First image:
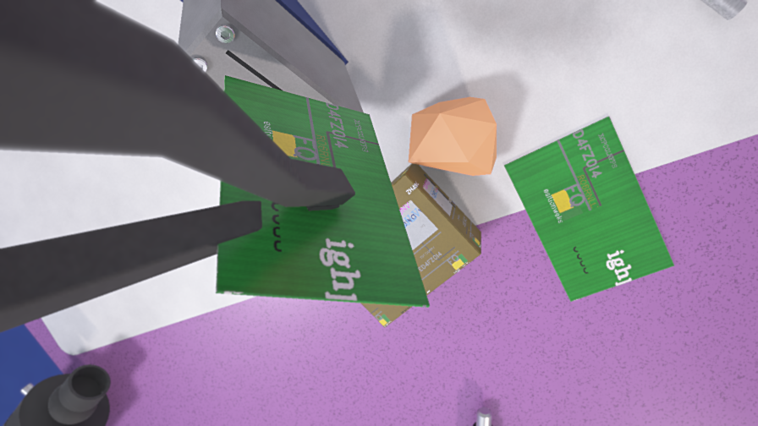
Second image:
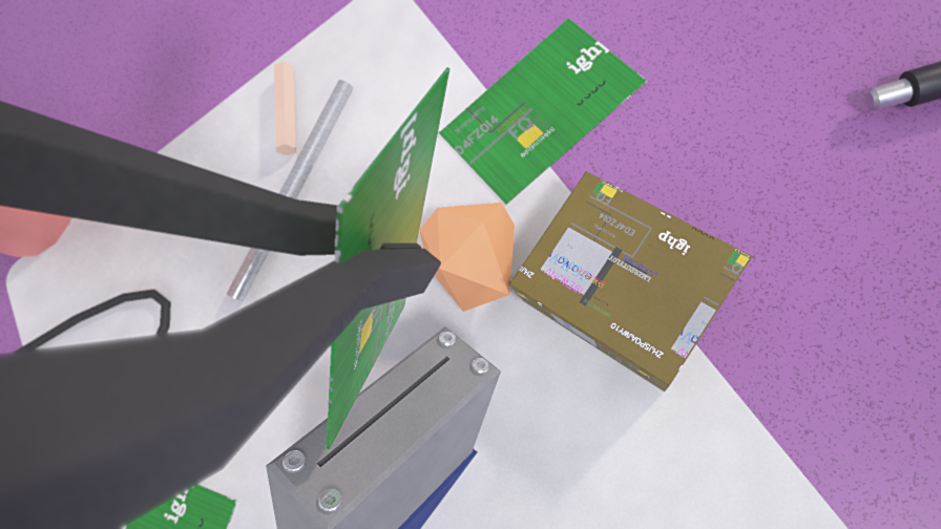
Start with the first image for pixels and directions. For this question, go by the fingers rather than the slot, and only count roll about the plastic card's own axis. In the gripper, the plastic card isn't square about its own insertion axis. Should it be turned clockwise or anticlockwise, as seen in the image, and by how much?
clockwise, 24°
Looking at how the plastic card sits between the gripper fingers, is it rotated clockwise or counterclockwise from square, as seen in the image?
Counterclockwise
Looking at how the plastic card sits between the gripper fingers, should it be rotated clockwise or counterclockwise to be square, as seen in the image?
Clockwise
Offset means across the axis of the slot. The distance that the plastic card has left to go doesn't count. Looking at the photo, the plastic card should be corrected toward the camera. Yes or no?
No
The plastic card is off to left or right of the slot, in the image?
Right
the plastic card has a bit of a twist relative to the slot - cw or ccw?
ccw
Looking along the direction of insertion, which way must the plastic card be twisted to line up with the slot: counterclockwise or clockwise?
clockwise
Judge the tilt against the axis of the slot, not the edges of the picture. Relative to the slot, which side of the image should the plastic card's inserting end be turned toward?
Left
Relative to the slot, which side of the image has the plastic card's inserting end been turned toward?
Right
